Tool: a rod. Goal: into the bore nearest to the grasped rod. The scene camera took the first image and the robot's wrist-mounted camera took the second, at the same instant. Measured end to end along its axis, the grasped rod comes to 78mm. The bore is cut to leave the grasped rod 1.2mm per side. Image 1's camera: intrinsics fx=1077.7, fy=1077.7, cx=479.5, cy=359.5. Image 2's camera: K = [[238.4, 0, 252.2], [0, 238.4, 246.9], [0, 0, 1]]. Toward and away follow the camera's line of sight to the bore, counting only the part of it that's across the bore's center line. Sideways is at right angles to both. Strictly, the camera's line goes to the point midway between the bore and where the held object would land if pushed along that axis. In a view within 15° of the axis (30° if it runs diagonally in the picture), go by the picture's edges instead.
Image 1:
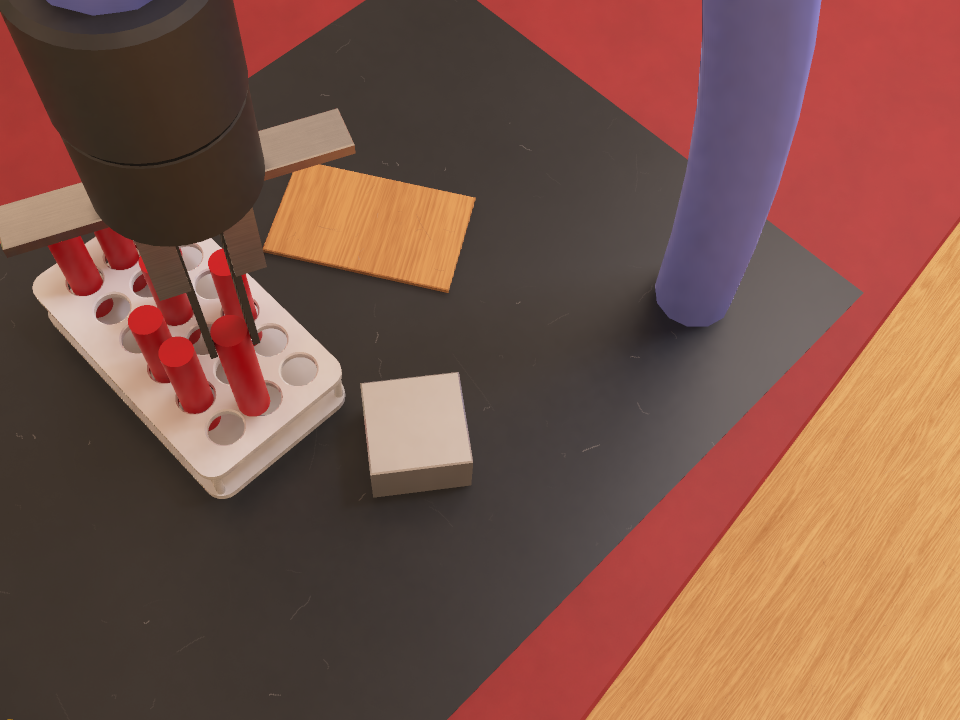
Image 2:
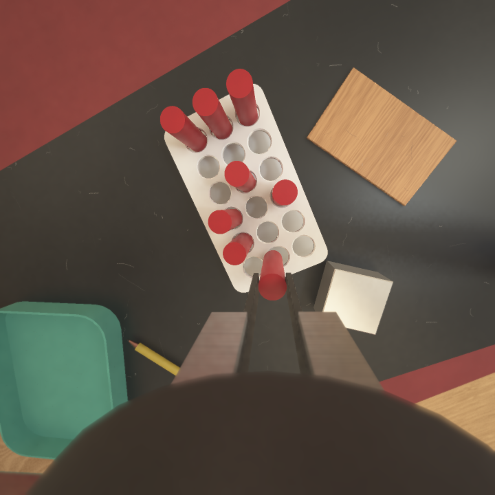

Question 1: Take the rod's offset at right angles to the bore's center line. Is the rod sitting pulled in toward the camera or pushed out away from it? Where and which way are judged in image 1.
Pulled in toward the camera, 1.7 mm.

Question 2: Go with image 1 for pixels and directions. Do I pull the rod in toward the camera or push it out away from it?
Push it out away from the camera, 1.7 mm.

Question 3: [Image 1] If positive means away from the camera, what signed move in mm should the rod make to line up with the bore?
+1.7 mm

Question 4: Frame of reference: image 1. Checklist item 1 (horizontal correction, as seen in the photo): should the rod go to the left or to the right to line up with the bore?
Right

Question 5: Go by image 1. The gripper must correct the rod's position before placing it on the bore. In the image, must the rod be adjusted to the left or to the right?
To the right
